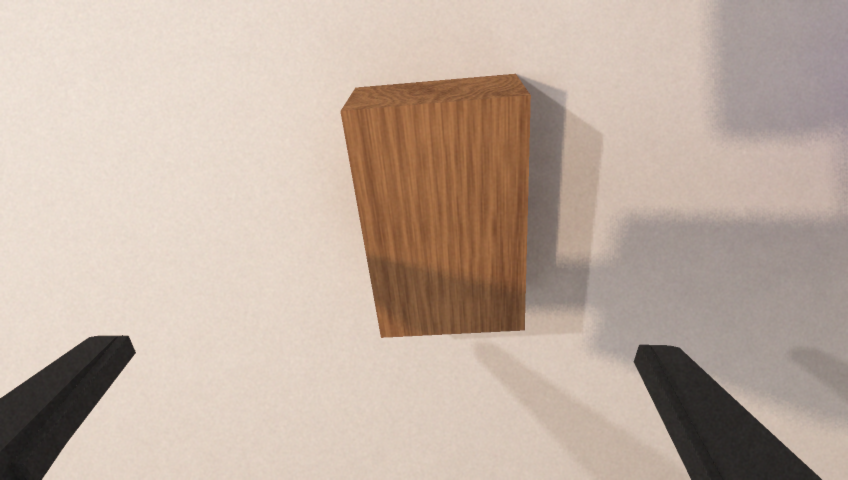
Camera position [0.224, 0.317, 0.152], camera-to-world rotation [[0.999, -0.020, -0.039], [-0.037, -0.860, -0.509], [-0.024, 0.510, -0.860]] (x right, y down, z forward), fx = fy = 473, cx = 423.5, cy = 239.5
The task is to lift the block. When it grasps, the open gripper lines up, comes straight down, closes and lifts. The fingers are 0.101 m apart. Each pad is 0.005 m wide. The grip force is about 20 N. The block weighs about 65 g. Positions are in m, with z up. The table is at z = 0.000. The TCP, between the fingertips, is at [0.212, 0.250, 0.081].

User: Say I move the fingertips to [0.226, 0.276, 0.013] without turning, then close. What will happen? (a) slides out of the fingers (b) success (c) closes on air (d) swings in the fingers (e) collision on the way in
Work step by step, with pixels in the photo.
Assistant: Open fingertips: [277, 118] and [619, 121]
Their height above the table: 0.013 m
Way in: clear.
The fingers overlap it by 0.014 m from their tips.
Width at the pads: 0.049 m
Once gripped, the pads press on it head-on.
Weight: about 65 g
Center of mass: [443, 214], 0.031 m horizontally from the middle of where it's gripped
The pads can hold that.
Answer: b

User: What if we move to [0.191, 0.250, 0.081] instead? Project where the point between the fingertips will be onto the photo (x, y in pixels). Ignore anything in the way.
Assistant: [281, 348]

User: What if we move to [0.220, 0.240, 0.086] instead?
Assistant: [424, 400]

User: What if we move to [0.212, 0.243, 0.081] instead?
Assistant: [384, 373]

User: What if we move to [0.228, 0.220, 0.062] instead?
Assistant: [458, 381]
